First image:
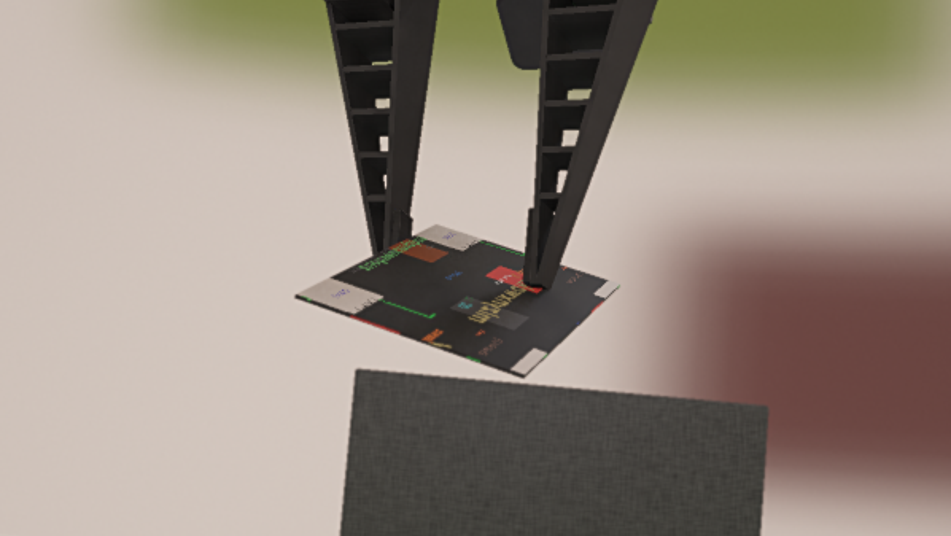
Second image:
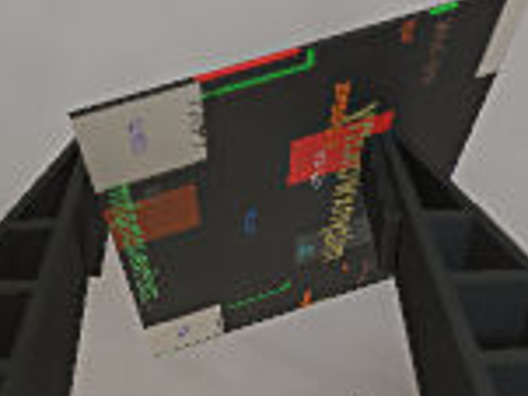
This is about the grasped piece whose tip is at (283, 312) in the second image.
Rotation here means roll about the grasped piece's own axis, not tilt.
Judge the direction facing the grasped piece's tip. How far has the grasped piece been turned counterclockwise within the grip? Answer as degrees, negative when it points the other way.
-18

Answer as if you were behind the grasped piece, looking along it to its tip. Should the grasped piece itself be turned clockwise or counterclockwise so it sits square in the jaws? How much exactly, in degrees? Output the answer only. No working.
18 degrees clockwise
